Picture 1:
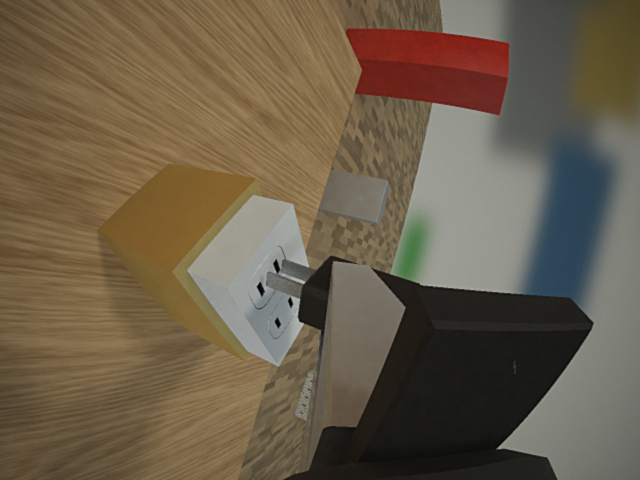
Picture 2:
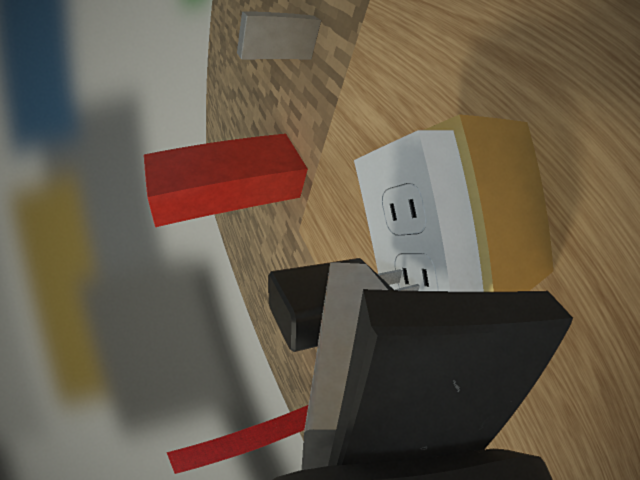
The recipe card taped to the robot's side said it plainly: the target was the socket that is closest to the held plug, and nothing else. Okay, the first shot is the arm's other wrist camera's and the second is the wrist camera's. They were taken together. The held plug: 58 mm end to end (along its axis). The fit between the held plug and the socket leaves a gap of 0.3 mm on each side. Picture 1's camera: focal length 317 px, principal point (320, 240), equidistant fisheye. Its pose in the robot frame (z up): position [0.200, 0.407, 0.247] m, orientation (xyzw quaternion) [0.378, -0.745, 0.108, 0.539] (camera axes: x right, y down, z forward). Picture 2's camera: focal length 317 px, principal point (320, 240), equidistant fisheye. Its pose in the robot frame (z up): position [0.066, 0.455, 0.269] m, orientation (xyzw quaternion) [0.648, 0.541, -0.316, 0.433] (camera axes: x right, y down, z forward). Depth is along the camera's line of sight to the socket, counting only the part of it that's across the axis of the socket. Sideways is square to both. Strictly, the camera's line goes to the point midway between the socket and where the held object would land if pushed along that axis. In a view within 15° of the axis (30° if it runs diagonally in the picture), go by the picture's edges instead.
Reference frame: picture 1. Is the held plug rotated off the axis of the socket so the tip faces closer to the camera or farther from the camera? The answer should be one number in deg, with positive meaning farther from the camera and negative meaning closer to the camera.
-7

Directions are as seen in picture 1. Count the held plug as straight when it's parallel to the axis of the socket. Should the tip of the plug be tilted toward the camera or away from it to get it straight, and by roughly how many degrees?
Away from the camera, 7°

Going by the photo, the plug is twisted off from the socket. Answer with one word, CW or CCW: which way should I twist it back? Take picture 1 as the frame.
CCW

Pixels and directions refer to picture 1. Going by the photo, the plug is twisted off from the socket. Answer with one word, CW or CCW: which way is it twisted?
CW

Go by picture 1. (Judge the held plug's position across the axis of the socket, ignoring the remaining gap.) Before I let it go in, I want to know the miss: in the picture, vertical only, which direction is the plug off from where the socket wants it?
Up

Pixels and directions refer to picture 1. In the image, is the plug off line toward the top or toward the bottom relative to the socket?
Toward the top
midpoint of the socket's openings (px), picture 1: (269, 277)
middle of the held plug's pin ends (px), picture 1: (274, 271)
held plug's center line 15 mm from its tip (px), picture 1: (307, 283)
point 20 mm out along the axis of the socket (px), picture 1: (310, 293)
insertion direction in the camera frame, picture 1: [-0.88, -0.25, 0.40]
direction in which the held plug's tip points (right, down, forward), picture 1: [-0.91, -0.29, 0.29]
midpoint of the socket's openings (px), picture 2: (415, 276)
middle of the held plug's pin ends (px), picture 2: (409, 283)
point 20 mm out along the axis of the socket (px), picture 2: (379, 291)
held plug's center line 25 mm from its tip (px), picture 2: (359, 294)
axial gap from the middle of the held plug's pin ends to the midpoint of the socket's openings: 2.0 mm
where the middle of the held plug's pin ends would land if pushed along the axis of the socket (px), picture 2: (412, 281)
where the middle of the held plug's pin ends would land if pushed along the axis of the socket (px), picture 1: (270, 270)

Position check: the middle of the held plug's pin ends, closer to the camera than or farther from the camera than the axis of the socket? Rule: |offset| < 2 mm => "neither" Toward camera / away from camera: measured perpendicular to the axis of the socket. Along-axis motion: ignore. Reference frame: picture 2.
farther

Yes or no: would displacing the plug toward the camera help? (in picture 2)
Yes
